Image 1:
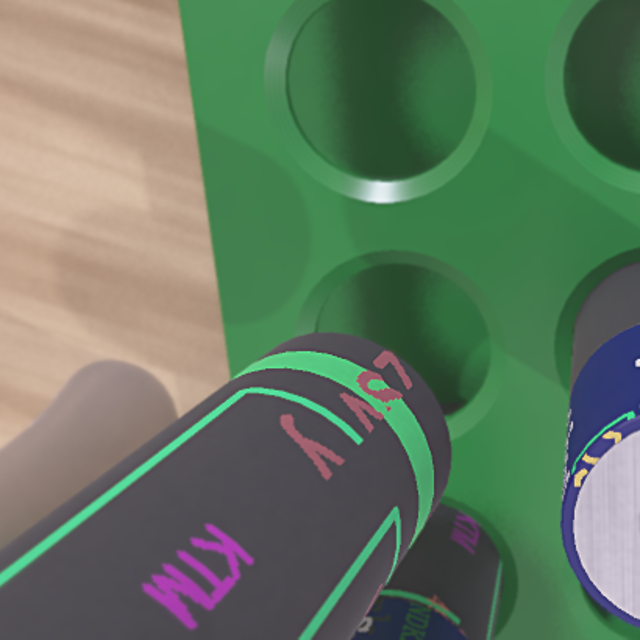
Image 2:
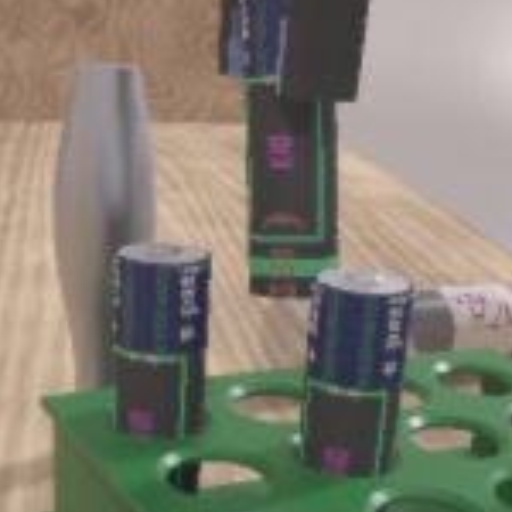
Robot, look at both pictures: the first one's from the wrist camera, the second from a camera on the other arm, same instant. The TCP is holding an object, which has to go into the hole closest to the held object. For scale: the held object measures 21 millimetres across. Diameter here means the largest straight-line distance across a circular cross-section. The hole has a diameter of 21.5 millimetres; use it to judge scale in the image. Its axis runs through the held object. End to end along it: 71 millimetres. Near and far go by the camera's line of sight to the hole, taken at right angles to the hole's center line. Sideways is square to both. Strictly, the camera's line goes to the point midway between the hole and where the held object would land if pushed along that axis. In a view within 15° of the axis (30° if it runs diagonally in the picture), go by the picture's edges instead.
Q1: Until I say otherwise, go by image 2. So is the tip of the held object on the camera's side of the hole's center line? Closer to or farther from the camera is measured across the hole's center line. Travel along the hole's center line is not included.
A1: no

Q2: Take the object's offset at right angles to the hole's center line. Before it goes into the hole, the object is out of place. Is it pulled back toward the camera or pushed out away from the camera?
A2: Pushed out

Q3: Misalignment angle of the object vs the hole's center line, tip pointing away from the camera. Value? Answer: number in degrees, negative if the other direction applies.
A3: -9

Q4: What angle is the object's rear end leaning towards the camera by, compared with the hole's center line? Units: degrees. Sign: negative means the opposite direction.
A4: -9
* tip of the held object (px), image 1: (344, 438)
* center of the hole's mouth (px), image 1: (399, 353)
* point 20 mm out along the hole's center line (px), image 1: (360, 427)
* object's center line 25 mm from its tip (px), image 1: (192, 600)
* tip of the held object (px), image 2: (293, 293)
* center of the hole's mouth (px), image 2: (276, 401)
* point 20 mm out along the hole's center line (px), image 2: (282, 322)
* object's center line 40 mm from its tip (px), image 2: (291, 121)
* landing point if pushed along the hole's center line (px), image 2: (285, 401)
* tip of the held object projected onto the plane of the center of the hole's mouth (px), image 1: (401, 335)
